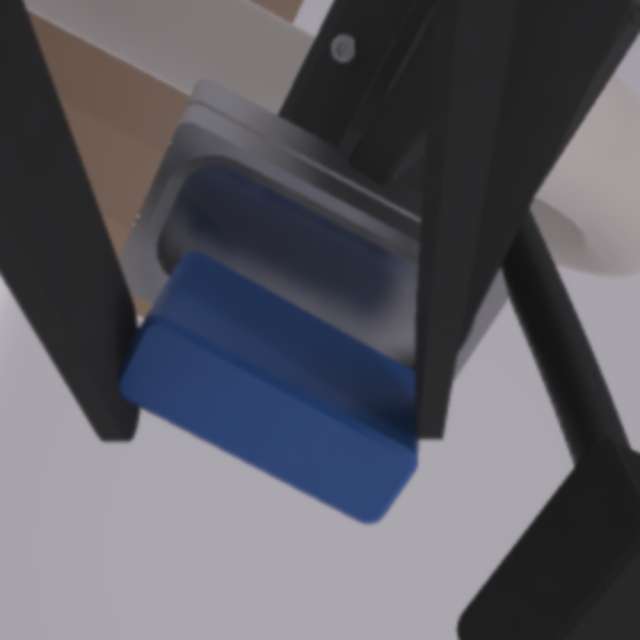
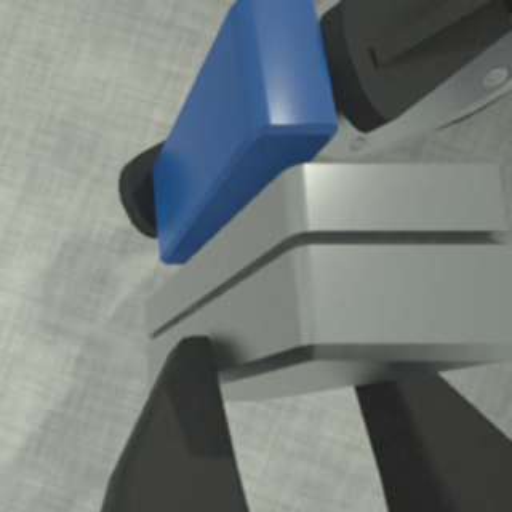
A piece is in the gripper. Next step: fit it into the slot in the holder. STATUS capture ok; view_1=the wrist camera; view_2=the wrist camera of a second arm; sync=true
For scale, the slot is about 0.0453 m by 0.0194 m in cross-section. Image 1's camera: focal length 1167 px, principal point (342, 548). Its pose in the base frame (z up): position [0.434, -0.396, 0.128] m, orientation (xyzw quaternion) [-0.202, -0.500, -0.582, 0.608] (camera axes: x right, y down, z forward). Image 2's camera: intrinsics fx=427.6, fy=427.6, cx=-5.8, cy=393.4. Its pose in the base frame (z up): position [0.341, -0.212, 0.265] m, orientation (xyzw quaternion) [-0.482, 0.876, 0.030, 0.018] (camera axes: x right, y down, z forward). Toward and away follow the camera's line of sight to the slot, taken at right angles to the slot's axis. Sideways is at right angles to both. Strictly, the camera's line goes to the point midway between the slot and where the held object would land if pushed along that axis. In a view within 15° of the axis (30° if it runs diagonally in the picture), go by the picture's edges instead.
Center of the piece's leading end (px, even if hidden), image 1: (291, 347)
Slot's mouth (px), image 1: (310, 287)
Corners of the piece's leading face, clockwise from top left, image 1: (192, 251), (421, 379), (383, 437), (159, 316)
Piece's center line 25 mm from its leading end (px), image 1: (266, 427)
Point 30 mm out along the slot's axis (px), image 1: (302, 384)
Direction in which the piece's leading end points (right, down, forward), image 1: [0.09, -0.54, 0.84]
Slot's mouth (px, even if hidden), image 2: (265, 258)
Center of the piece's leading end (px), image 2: (229, 214)
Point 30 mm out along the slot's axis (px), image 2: (253, 108)
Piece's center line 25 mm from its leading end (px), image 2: (216, 101)
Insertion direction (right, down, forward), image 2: [0.00, 0.99, -0.12]
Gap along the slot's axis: 8.2 mm
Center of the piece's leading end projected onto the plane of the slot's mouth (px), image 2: (232, 257)
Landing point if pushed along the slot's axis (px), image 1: (294, 323)

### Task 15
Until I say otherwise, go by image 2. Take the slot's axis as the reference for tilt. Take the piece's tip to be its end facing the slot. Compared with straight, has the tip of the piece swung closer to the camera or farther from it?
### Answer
closer

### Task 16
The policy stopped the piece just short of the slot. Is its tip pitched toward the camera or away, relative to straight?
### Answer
Its tip is pitched toward the camera.

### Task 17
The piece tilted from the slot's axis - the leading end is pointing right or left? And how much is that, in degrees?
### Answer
Right, 2 degrees

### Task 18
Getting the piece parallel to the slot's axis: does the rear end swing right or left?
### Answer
Right

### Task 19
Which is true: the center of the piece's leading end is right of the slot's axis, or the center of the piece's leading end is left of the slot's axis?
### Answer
Left

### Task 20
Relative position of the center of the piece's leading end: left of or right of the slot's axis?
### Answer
Left

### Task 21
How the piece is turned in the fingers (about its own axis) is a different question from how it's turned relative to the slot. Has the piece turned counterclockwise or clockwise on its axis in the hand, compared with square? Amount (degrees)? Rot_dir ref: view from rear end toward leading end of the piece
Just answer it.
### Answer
Clockwise, 30 degrees

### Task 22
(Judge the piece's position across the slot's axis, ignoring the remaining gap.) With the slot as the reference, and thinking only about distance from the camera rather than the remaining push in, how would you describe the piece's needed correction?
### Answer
Further from the camera

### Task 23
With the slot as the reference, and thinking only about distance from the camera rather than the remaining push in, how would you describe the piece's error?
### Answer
Closer to the camera than the target

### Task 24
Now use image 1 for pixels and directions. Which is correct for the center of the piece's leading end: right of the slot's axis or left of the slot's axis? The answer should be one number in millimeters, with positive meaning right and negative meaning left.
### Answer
-1.9

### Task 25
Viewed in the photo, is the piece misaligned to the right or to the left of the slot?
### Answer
Left
